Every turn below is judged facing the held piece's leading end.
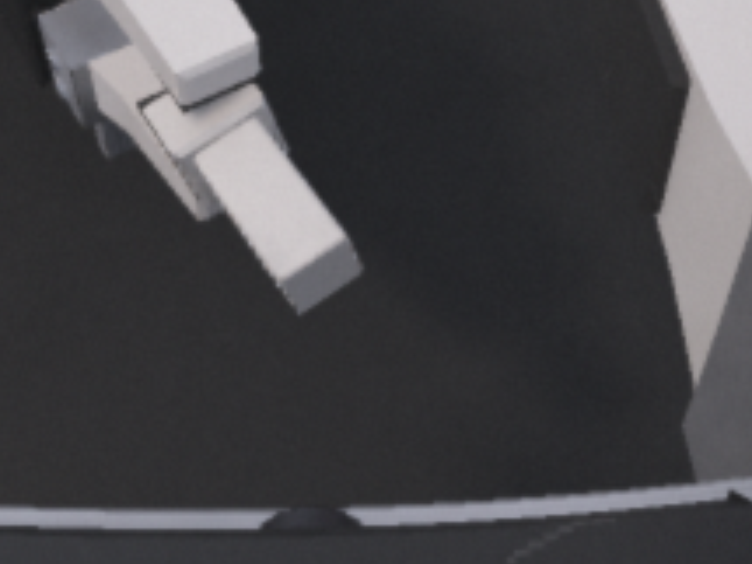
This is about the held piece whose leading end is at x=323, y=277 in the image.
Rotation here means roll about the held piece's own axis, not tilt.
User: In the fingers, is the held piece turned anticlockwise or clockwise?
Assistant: anticlockwise
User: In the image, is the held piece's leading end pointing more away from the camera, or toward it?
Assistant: toward
